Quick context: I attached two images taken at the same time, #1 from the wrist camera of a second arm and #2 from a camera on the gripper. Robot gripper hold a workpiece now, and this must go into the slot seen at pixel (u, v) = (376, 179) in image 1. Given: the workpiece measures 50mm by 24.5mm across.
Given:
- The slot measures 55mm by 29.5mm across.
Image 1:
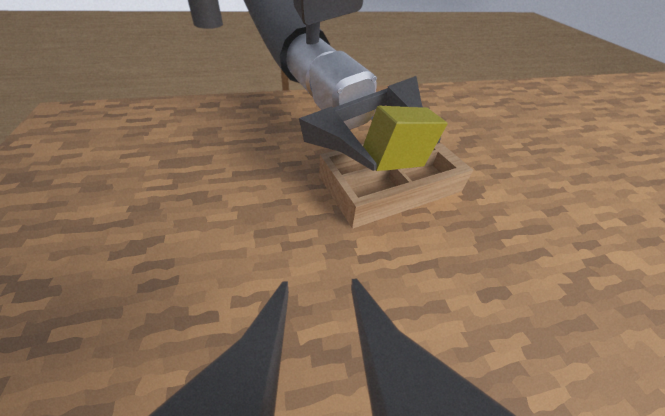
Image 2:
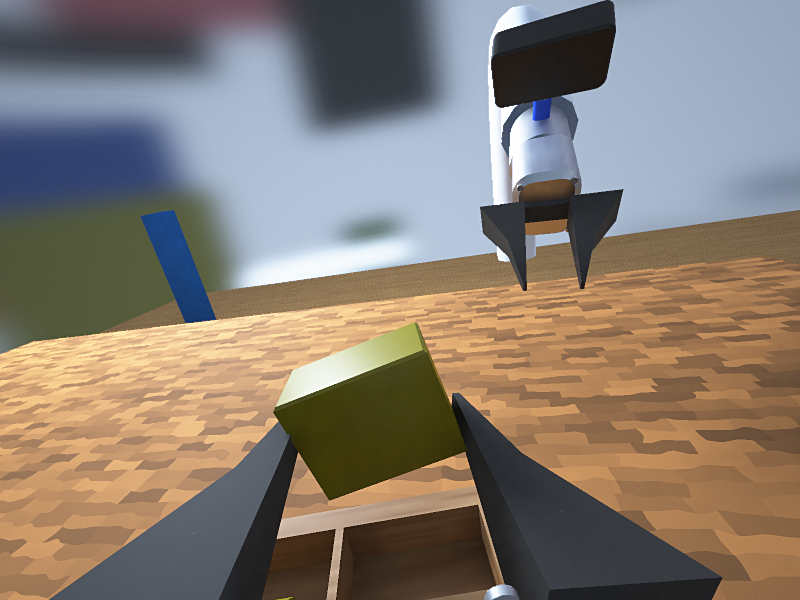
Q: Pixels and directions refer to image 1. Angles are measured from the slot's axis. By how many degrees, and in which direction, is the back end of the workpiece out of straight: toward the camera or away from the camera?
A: 7.6°, away from the camera
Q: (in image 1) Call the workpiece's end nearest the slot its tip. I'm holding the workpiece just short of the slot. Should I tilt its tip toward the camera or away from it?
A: Away from the camera.
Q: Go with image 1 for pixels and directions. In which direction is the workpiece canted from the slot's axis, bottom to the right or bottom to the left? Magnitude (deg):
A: 9.1° left
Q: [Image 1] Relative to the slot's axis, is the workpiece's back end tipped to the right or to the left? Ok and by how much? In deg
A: 9.1° right
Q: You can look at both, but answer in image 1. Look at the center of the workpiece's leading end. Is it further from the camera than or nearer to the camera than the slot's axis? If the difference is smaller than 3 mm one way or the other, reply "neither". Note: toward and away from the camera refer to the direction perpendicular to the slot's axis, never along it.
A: nearer
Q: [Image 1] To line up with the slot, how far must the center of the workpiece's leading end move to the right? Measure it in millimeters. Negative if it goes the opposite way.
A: -10
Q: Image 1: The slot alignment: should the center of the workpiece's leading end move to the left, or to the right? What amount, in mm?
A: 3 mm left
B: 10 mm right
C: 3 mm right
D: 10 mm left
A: D
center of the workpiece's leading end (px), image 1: (392, 160)
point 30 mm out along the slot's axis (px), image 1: (382, 153)
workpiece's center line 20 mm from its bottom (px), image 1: (402, 139)
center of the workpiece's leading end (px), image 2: (396, 451)
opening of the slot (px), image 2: (414, 553)
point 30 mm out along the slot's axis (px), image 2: (400, 491)
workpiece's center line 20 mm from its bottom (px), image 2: (375, 409)
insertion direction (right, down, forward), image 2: [0.18, 0.93, 0.33]
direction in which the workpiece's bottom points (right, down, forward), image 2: [0.37, 0.87, 0.32]
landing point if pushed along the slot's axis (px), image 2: (410, 515)
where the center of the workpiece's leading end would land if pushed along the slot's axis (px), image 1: (384, 189)
